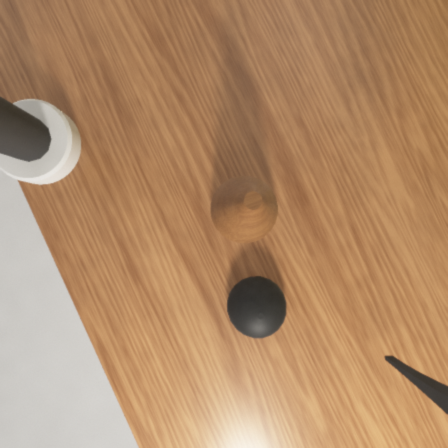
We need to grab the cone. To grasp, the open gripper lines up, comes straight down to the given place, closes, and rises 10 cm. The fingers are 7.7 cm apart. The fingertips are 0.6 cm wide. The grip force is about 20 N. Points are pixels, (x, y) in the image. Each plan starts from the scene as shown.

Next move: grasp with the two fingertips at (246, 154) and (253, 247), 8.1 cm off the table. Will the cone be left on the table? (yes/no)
no

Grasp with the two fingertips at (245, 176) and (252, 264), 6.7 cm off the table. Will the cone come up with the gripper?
Yes.

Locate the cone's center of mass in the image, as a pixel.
(246, 207)

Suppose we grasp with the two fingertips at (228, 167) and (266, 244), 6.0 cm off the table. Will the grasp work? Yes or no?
Yes

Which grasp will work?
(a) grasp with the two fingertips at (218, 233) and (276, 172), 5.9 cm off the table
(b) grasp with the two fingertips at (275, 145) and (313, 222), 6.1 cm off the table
(a)

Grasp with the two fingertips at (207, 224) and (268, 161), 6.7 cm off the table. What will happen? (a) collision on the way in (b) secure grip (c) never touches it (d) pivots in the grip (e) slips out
e
